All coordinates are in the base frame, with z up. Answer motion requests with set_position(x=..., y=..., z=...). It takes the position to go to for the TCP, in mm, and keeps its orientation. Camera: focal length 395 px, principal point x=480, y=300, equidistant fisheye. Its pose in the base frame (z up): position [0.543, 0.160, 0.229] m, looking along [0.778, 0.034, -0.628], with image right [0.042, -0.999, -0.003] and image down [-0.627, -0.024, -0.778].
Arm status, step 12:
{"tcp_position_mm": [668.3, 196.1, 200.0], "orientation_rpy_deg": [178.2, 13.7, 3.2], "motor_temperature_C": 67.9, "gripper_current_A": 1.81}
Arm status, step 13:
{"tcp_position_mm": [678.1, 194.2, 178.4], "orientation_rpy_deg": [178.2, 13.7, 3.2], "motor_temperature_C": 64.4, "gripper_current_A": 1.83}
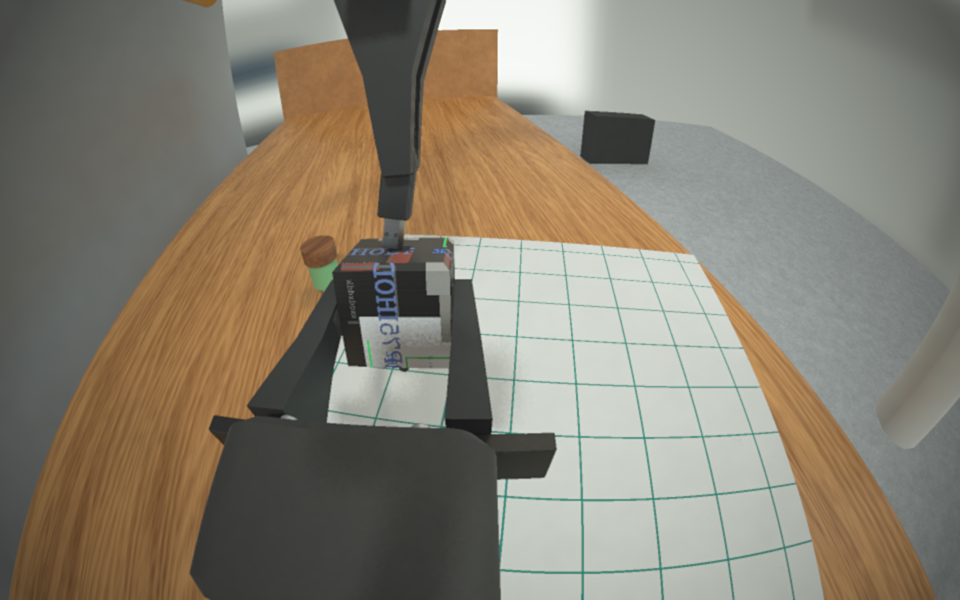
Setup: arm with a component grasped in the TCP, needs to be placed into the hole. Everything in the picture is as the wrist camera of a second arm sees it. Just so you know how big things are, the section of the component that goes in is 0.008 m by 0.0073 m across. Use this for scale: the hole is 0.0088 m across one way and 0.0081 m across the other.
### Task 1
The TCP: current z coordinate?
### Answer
178.4 mm
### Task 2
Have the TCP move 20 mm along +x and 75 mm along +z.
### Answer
set_position(x=698.1, y=194.2, z=253.4)
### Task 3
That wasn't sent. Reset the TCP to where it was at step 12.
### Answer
set_position(x=668.3, y=196.1, z=200.0)
